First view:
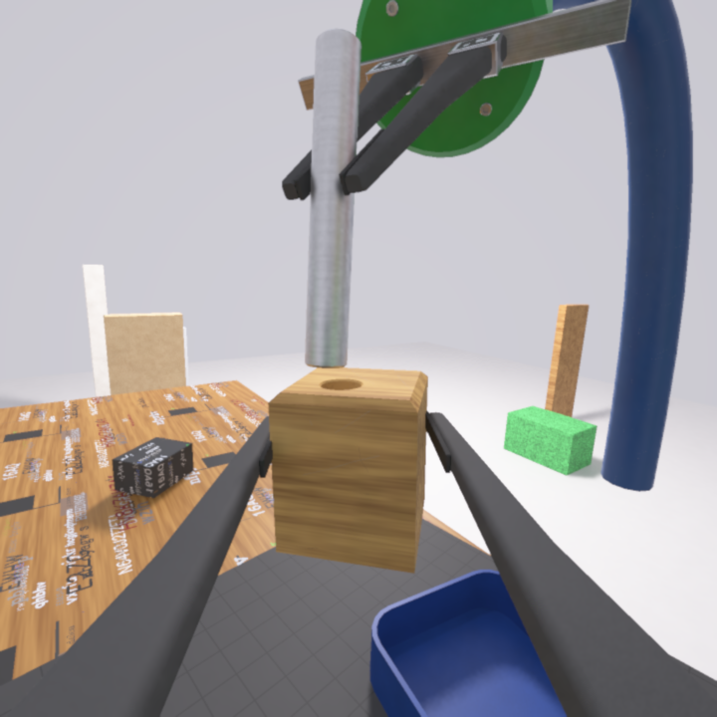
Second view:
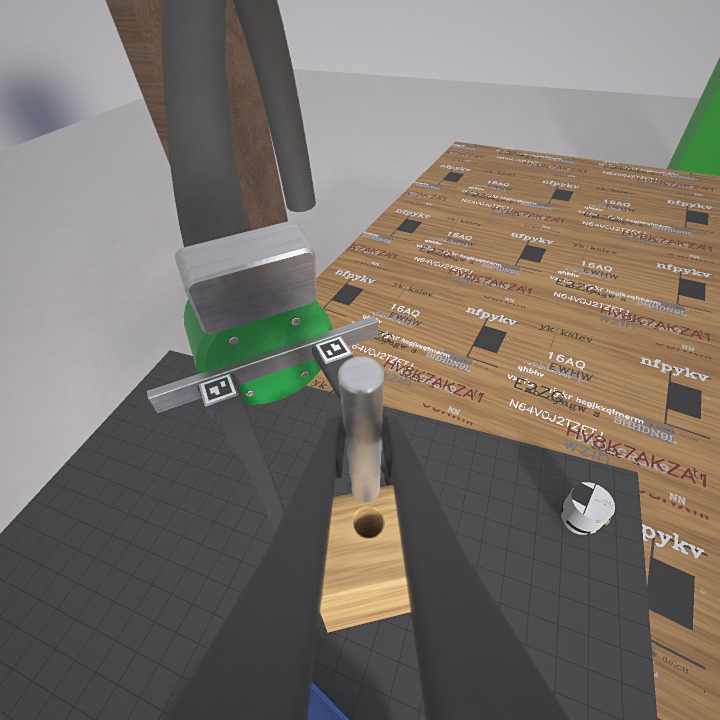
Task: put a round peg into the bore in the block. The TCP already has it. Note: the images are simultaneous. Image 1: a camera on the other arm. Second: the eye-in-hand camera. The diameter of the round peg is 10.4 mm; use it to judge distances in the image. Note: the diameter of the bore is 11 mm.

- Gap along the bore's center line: 7.0 mm
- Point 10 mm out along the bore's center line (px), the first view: (340, 347)

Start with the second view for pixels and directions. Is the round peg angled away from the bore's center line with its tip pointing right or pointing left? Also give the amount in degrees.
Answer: Right, 1°
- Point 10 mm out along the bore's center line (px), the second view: (368, 510)
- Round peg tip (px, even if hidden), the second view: (365, 488)
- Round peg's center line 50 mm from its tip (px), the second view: (363, 423)
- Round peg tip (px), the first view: (325, 366)
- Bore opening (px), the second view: (368, 522)
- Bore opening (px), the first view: (341, 384)
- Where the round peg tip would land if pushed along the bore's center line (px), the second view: (365, 497)
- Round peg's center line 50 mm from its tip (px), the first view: (334, 152)
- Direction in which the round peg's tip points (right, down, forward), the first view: [-0.05, 0.99, 0.10]

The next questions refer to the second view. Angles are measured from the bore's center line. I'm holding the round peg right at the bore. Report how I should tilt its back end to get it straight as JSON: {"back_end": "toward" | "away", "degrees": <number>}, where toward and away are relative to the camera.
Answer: {"back_end": "away", "degrees": 6}

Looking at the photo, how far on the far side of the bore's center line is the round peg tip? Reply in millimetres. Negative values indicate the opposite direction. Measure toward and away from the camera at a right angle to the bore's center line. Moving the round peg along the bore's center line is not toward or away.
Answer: 9.5

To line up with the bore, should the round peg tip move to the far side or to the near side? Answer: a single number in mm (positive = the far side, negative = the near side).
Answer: -9.5
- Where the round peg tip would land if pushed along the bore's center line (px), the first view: (326, 393)

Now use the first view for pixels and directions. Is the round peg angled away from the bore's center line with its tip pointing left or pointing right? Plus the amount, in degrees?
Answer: Left, 3°
